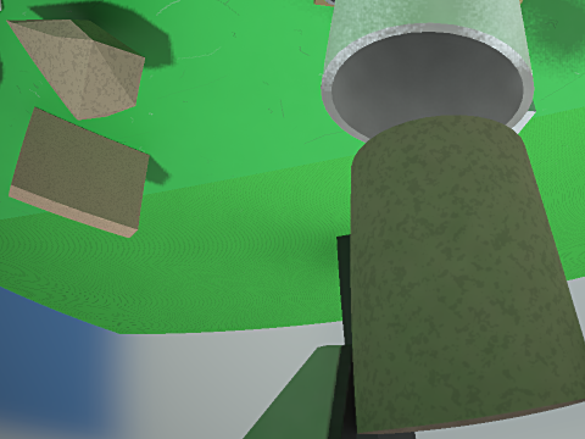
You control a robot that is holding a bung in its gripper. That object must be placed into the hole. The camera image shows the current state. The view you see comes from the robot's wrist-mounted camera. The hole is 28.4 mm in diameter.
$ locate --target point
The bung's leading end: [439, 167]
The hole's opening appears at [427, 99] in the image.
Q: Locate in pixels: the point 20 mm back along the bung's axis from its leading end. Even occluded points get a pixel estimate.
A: [458, 296]

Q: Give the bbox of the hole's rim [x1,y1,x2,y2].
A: [331, 31, 523, 149]

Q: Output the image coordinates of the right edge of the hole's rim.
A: [522, 97]

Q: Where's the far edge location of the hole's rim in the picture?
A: [429, 149]

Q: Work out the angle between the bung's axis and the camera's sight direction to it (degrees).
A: 60.0°

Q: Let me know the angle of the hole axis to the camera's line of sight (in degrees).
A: 53.0°

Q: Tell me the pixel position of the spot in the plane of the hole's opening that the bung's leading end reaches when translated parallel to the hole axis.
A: [438, 123]

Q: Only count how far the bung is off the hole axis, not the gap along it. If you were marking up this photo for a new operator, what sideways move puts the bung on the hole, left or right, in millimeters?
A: Left, 1.5 mm

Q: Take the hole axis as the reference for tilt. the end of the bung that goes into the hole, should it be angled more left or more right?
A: right

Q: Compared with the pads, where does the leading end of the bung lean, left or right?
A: left

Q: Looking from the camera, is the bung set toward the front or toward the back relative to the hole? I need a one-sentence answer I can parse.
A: It is set toward the back.

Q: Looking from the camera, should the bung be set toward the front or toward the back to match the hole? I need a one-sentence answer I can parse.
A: It should be set toward the front.
